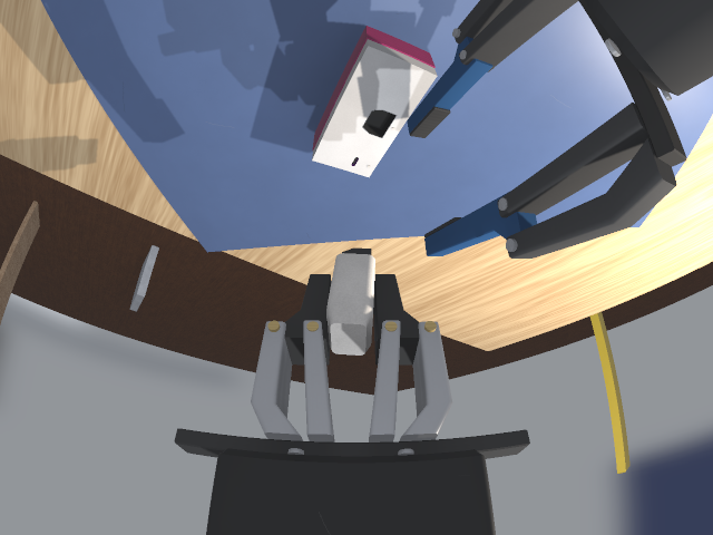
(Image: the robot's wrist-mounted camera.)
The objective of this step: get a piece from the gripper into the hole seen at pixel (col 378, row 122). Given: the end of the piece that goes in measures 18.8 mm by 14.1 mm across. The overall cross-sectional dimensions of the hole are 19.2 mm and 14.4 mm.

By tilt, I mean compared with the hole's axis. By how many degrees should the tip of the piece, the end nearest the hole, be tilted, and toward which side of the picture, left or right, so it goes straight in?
3° to the left
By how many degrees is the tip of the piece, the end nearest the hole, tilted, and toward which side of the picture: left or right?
3° to the right
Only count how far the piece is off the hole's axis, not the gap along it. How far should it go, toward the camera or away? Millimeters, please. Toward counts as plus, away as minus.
+20.2 mm
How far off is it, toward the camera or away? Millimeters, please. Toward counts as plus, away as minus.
-20.2 mm
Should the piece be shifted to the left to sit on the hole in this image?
No
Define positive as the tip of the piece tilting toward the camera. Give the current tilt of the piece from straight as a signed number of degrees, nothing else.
-21
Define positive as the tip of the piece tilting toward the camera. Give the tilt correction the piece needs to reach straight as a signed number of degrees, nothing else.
21
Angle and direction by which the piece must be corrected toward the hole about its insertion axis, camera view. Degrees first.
23° clockwise
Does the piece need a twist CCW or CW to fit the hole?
It needs a 23° twist CW.
